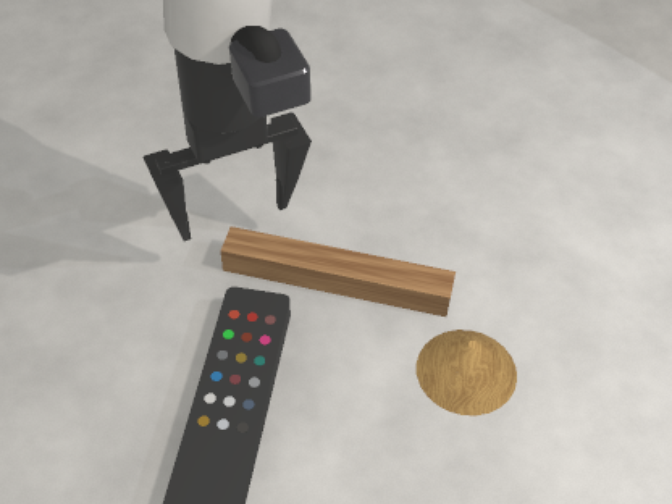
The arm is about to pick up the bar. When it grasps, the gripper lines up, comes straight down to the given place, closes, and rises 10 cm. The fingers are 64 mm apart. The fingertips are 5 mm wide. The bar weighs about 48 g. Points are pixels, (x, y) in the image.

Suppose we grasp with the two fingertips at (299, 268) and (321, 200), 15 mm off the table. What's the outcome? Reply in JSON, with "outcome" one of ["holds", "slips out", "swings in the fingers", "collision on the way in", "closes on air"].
{"outcome": "collision on the way in"}
